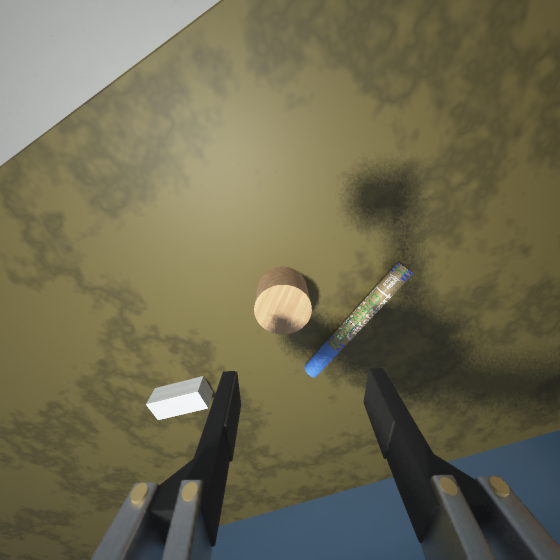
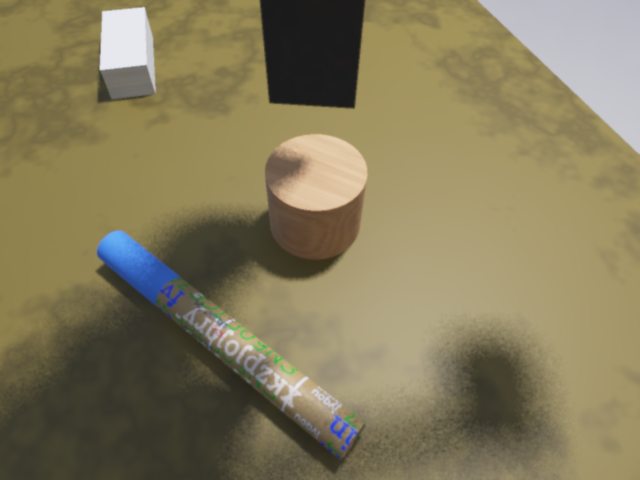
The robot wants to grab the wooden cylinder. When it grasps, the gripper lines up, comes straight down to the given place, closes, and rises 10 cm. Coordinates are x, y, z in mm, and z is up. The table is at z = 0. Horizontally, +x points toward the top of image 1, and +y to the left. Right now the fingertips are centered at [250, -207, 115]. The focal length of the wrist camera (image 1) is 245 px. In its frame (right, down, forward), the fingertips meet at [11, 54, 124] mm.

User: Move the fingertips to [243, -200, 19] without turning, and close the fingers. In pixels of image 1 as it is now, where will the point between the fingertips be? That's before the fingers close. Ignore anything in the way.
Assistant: [283, 304]

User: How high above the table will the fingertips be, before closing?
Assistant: 19 mm

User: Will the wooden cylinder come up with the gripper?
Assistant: Yes
